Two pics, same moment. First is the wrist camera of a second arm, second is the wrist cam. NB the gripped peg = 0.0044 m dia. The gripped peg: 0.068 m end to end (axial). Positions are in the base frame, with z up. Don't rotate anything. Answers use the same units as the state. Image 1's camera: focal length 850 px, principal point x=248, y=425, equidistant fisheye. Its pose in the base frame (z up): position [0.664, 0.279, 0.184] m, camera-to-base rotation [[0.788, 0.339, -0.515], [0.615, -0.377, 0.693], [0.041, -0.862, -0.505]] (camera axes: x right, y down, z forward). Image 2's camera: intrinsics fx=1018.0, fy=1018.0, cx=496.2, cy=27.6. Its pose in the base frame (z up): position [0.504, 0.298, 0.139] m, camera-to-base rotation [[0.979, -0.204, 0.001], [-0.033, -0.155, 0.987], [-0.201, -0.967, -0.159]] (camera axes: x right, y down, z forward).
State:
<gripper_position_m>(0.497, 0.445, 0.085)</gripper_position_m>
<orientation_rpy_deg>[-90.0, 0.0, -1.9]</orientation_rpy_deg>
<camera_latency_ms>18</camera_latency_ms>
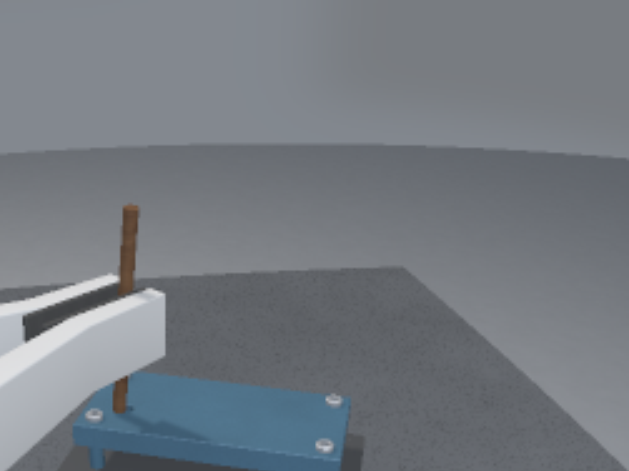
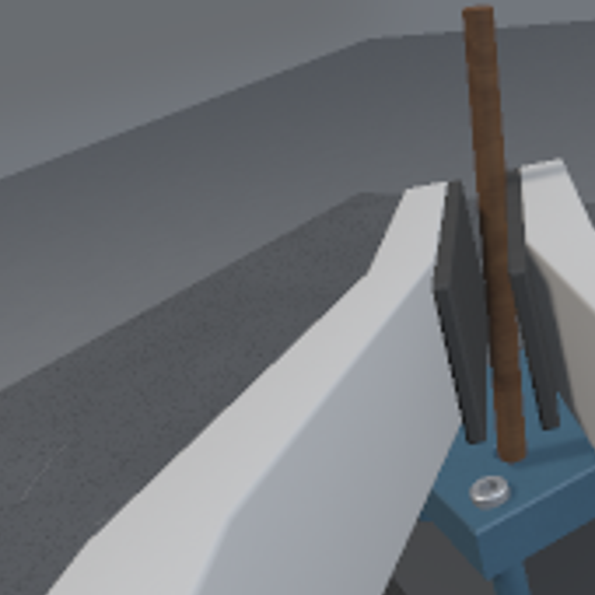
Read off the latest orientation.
[-90.0, 0.0, -1.9]
